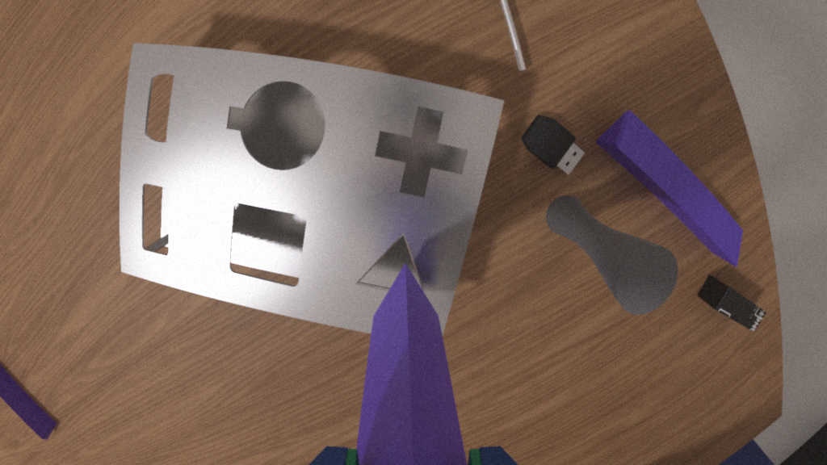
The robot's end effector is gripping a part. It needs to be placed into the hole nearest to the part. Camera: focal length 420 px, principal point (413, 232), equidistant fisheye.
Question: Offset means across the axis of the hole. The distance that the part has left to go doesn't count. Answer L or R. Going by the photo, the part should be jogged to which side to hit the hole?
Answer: L
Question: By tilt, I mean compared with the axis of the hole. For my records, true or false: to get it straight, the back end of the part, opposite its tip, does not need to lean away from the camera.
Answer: False
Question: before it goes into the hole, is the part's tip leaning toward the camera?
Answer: no
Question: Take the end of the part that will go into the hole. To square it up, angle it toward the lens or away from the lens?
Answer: Toward the lens
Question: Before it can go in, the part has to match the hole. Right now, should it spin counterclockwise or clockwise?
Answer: clockwise
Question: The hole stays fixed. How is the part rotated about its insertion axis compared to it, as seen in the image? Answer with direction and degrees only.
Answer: counterclockwise 12 degrees
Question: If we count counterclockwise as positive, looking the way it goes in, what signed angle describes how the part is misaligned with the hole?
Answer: 12°
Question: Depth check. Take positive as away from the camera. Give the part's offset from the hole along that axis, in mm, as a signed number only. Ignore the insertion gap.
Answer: +5.1
